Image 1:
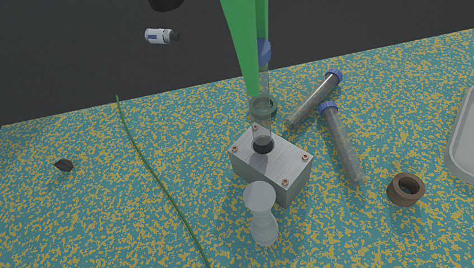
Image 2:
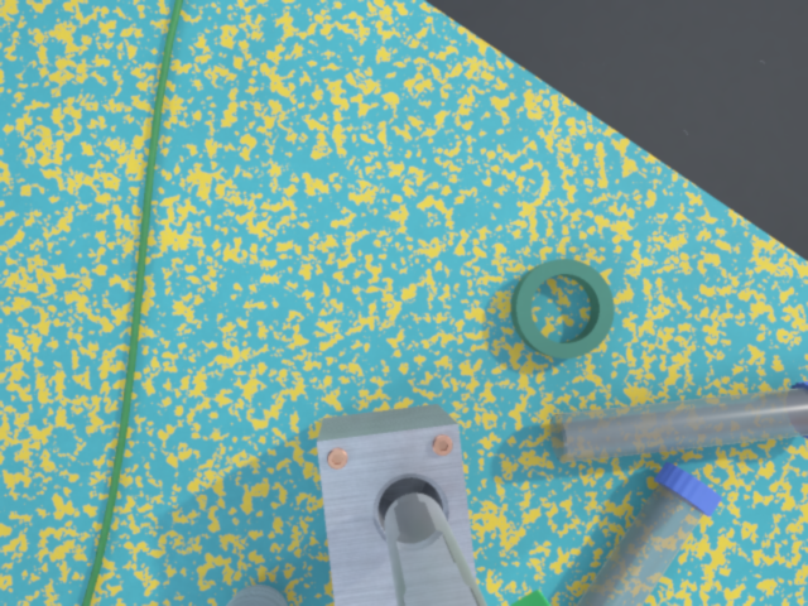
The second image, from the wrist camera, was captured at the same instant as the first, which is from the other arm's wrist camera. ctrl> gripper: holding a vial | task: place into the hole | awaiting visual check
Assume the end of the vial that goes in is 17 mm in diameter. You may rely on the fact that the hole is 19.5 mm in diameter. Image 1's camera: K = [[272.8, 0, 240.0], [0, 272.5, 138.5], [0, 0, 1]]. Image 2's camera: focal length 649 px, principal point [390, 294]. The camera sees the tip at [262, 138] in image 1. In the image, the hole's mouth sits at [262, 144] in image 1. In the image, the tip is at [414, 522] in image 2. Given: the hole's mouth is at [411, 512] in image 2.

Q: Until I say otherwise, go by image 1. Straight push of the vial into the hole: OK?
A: Yes. It's lined up and straight, so push it straight in.
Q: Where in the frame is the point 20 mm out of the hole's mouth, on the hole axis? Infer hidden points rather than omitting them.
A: [261, 132]
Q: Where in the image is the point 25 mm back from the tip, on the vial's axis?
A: [260, 121]
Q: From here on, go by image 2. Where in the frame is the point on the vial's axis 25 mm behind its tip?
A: [424, 555]
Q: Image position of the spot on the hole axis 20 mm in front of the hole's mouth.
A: [417, 534]
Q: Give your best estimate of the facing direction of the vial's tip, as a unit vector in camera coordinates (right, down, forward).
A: [-0.06, 0.04, 1.00]
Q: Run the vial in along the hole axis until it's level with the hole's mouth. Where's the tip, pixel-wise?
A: [411, 512]
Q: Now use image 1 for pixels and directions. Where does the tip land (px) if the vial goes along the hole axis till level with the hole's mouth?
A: [262, 144]
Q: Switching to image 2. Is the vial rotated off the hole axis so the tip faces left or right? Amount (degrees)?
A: 0°
